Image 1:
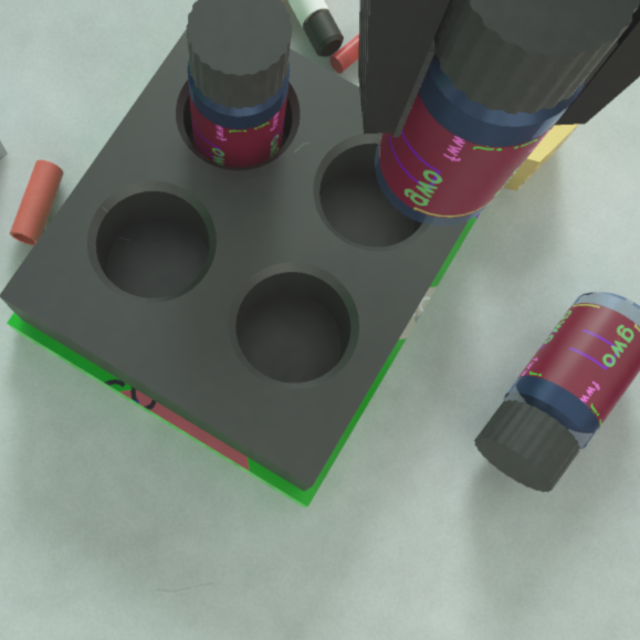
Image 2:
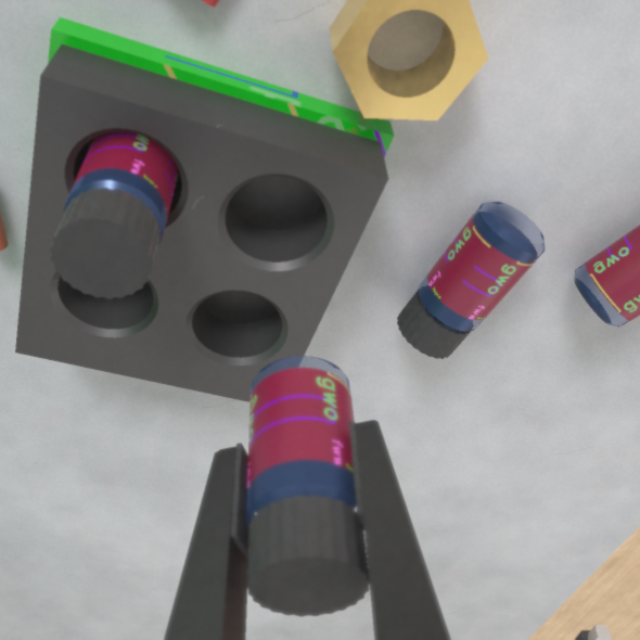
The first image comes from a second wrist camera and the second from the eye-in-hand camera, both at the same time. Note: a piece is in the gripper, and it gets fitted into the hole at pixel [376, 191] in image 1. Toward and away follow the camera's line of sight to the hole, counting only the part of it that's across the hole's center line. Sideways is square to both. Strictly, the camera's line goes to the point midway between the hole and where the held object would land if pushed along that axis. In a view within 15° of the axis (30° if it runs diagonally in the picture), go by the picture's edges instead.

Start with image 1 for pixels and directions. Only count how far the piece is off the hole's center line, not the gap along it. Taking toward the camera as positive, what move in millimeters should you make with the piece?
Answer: -13.9 mm
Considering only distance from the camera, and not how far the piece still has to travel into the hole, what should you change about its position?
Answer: Move it farther from the camera
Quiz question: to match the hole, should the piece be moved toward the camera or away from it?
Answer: Away from it
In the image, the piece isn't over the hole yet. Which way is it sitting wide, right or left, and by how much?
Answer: Right, 9.1 mm
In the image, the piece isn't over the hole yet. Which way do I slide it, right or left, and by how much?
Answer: Left, 9.1 mm
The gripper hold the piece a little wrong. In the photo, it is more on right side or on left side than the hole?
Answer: Right side
